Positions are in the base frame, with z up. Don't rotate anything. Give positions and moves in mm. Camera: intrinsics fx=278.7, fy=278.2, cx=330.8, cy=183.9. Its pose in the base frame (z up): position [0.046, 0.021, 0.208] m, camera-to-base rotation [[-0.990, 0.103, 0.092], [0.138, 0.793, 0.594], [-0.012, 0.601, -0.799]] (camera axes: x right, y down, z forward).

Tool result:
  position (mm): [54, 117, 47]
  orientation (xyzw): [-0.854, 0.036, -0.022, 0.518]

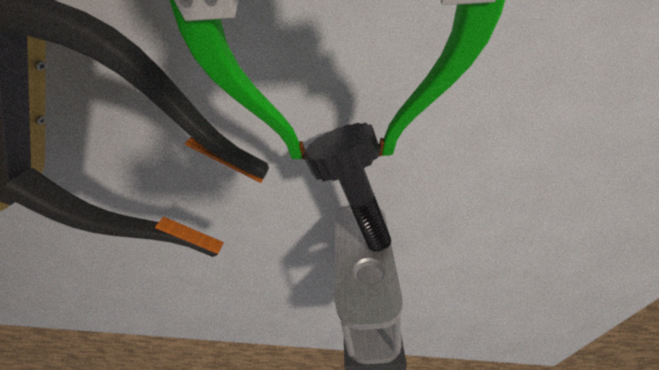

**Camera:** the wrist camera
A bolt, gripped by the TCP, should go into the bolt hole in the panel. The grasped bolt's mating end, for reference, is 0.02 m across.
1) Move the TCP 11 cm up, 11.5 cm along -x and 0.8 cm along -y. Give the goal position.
[-61, 109, 157]
